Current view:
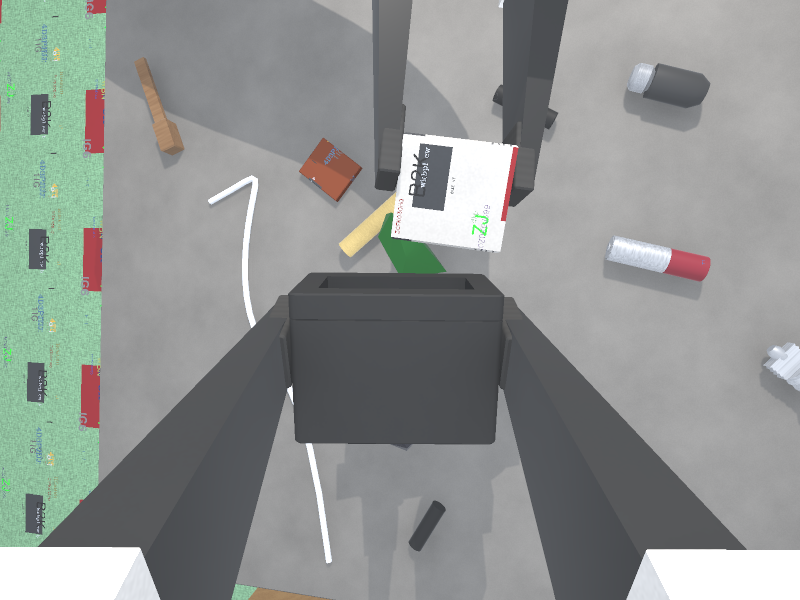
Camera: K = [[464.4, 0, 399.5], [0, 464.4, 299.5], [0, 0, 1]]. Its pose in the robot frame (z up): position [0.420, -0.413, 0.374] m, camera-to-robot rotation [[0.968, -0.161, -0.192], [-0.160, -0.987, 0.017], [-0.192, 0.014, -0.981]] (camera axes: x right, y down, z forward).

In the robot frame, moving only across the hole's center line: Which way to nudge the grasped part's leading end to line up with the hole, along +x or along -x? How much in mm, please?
10.5 mm -x
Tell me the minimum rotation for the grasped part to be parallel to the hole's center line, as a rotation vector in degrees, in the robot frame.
[2, -2, 6]
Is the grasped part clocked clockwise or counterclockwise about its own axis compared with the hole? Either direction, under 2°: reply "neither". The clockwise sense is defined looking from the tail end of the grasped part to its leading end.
Clockwise
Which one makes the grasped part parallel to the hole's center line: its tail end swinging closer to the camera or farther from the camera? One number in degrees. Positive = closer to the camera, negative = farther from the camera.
1.3
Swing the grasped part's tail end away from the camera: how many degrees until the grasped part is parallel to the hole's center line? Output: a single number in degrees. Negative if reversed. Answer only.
-1.3
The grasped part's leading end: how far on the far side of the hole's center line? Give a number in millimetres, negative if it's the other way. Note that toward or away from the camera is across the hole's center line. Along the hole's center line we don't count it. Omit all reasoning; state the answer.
22.2
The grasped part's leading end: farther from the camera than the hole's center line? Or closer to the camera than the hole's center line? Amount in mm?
22.2 mm farther
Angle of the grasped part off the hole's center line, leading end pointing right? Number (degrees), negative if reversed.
-6.6
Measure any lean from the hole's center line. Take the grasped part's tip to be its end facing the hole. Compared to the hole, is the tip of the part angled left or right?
Left.
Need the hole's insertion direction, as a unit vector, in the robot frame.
[-0.21, -0.95, -0.21]
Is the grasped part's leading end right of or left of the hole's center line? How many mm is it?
13.1 mm right
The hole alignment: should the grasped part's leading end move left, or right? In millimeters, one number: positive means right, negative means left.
-13.1
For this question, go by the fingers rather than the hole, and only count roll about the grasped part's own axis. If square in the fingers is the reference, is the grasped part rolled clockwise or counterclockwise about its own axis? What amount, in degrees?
11.3° clockwise
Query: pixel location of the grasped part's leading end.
(445, 244)
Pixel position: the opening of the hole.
(396, 282)
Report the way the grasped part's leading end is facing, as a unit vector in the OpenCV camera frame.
[-0.13, 0.97, 0.21]
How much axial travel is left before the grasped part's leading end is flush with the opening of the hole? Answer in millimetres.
7.3 mm
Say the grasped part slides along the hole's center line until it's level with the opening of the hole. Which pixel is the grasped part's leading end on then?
(444, 268)
